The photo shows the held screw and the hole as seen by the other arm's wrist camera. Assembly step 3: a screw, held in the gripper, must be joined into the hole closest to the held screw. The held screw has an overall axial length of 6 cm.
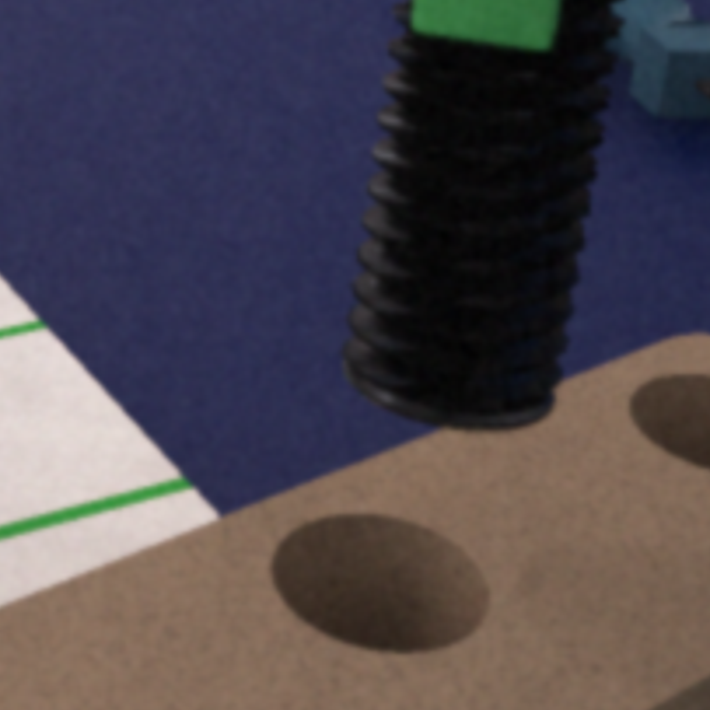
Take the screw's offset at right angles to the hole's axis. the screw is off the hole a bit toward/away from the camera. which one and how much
away, 1.9 mm
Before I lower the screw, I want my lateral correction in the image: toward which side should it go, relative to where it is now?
The left.
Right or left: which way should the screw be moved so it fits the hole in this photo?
left
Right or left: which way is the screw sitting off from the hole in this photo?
right
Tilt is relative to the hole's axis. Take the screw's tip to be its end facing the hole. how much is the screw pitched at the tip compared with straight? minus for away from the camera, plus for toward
+8°
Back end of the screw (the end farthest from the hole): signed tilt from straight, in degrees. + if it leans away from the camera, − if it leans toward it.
8°
